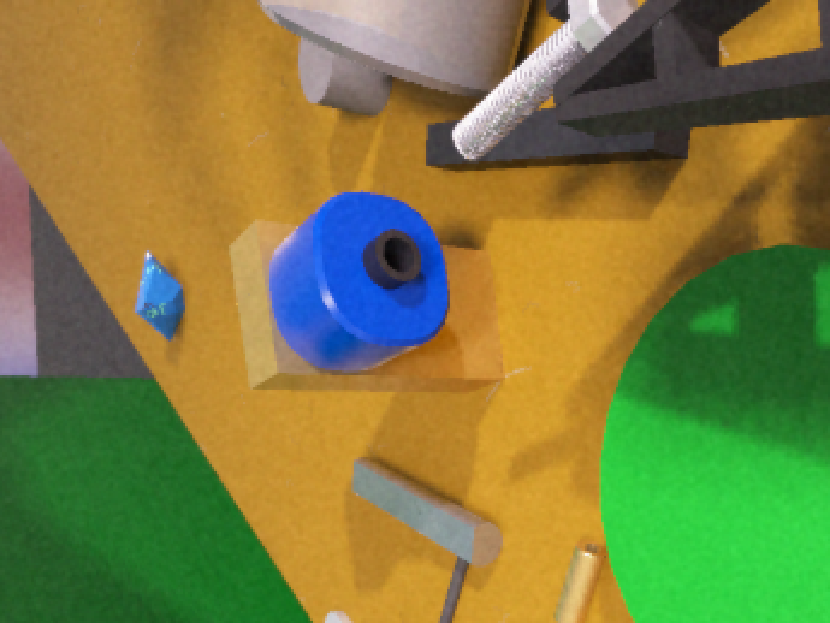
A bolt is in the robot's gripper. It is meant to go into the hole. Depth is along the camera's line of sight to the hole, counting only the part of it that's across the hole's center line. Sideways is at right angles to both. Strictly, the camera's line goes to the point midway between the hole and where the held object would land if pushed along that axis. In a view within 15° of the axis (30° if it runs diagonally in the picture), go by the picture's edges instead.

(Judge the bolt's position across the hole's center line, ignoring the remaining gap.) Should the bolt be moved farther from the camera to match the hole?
Yes

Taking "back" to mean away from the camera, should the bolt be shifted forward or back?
back

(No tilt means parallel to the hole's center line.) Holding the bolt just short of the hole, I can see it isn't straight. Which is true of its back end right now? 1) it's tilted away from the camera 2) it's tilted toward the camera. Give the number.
1

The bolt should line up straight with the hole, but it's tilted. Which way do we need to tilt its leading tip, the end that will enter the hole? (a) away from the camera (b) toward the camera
a

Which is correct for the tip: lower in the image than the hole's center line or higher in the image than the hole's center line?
higher

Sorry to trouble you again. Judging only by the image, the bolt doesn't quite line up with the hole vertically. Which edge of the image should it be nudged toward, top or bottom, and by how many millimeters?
Bottom, 6.8 mm

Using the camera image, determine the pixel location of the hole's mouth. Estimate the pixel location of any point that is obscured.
(398, 255)

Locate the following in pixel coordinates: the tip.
(467, 142)

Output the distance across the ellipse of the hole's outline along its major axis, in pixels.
38

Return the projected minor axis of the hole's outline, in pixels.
28

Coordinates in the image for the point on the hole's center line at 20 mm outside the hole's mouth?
(460, 213)

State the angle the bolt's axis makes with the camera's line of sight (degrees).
47

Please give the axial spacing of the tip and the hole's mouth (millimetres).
33.2

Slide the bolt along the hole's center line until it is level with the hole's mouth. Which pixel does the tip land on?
(361, 226)

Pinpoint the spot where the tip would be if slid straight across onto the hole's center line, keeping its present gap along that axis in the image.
(509, 179)
